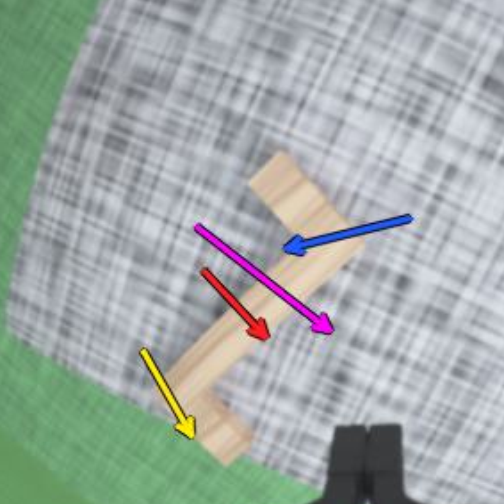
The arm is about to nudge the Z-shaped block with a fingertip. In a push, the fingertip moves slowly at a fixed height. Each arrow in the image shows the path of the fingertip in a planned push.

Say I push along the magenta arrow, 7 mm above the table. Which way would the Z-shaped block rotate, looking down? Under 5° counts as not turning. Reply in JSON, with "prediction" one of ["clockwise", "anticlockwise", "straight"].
{"prediction": "clockwise"}

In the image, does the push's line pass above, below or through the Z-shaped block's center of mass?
Above it

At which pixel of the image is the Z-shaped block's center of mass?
(249, 320)

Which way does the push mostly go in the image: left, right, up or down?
right

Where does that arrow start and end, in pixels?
From (197, 227) to (329, 330)
